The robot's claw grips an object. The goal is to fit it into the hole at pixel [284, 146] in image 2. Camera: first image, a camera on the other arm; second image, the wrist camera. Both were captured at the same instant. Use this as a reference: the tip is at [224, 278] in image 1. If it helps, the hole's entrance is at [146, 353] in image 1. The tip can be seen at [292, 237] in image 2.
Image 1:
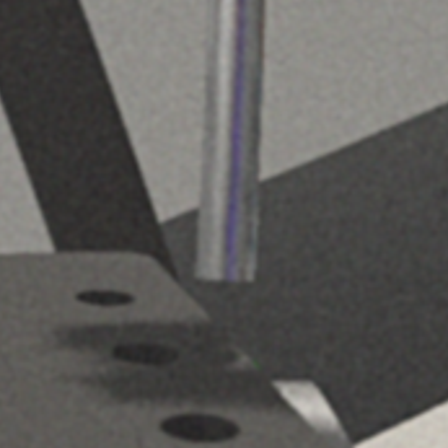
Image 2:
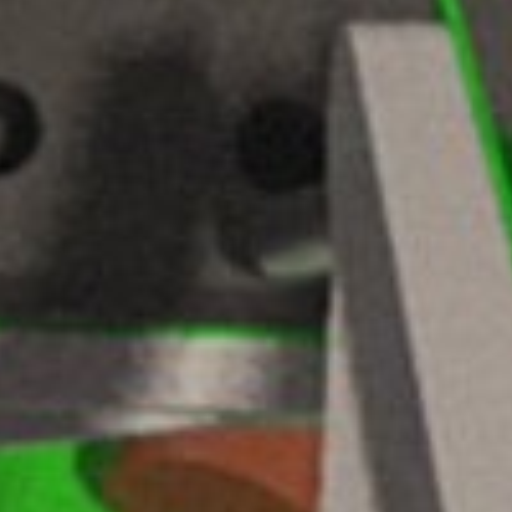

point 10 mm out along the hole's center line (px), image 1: [152, 253]
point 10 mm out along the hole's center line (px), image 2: [301, 117]
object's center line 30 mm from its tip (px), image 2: [463, 188]
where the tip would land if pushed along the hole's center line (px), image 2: [280, 255]
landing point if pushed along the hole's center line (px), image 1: [218, 351]
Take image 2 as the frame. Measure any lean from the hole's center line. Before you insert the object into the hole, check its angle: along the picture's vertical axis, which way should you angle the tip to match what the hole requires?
Down
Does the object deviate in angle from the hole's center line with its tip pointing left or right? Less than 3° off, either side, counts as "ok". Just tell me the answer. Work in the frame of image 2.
left
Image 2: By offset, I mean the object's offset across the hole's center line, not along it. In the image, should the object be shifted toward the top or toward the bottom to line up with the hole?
Toward the top
